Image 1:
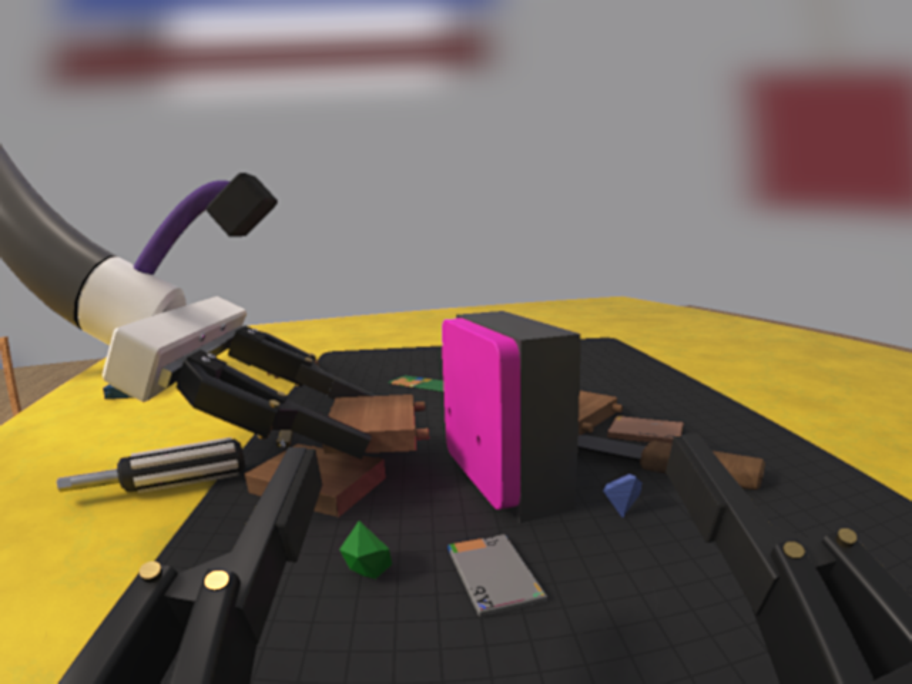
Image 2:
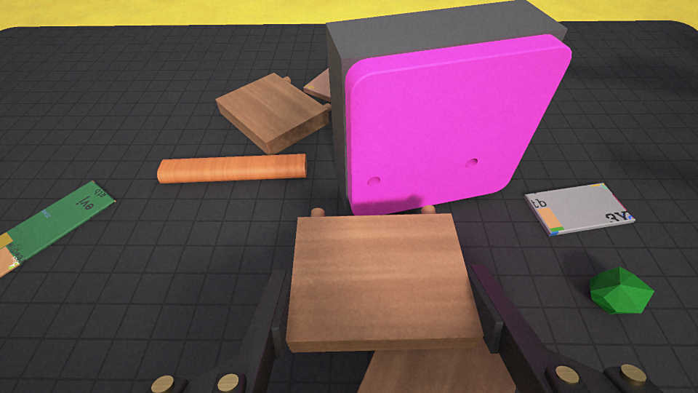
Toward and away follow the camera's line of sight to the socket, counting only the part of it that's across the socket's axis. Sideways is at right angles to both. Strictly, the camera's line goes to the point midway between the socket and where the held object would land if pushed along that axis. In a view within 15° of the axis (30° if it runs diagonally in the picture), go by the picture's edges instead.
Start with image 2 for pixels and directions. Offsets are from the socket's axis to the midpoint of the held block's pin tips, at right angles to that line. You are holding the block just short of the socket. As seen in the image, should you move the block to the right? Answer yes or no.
Yes
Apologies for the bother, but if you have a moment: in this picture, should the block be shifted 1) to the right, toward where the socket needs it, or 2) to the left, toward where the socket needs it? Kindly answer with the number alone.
1
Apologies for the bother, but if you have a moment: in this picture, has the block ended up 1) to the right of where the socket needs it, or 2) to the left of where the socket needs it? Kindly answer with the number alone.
2
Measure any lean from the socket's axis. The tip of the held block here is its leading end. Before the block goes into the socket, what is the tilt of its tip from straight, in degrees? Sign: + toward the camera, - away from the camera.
-5°
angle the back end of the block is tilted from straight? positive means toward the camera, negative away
+5°
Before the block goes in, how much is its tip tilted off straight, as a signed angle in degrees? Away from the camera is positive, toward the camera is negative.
+5°
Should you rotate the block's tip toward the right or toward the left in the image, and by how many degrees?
Toward the left, 11°
